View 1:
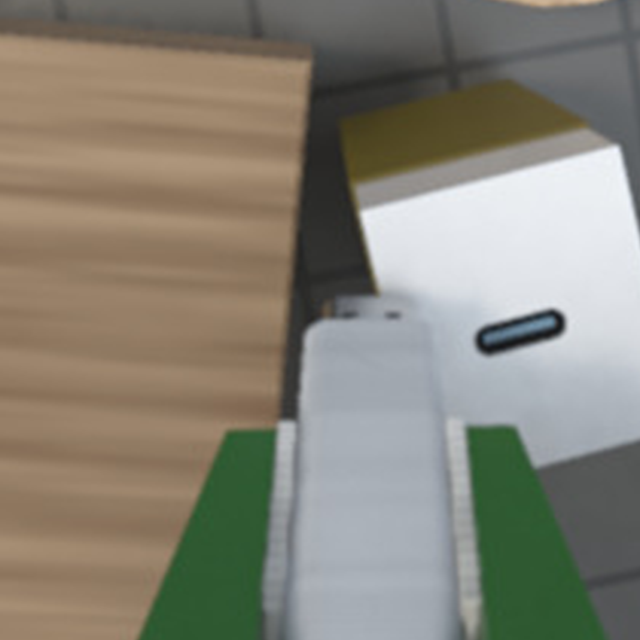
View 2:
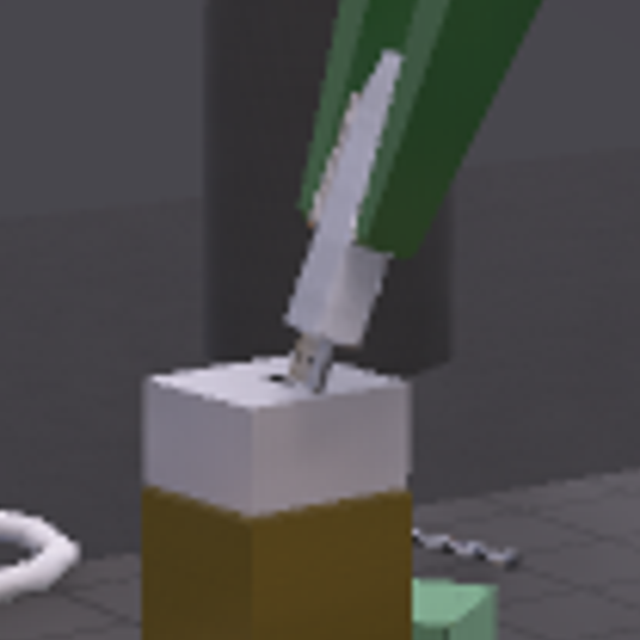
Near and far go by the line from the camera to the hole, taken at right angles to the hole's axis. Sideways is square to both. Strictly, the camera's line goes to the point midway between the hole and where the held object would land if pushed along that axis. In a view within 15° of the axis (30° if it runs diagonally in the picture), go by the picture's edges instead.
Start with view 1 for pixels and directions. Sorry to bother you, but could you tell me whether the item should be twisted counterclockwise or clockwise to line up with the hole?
Counterclockwise
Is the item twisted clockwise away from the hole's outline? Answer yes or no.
Yes
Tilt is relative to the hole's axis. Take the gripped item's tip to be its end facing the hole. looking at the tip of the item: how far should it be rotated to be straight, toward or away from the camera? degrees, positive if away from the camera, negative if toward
+17.6°
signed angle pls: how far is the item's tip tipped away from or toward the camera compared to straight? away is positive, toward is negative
-17.6°
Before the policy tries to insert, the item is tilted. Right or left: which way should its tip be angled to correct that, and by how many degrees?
Left, 9.1 degrees
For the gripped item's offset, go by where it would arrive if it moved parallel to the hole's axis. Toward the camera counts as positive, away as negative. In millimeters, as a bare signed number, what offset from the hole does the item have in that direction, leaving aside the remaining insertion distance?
7.8
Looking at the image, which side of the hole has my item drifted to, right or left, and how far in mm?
Left, 11.6 mm
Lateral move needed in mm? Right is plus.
11.6 mm
